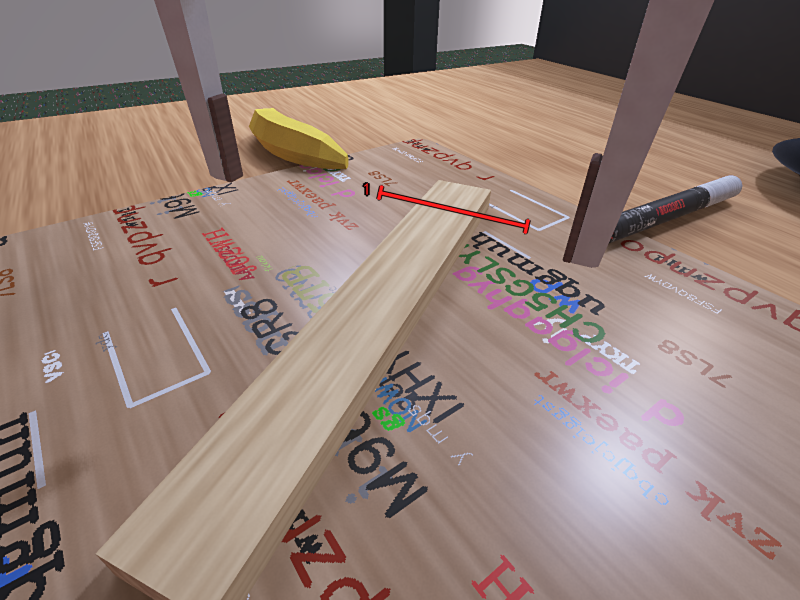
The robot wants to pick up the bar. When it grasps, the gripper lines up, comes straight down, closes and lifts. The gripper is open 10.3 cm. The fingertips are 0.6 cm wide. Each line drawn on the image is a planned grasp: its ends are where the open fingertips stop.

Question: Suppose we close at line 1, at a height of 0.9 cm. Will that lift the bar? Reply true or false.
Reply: true

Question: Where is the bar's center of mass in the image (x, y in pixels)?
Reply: [379, 304]
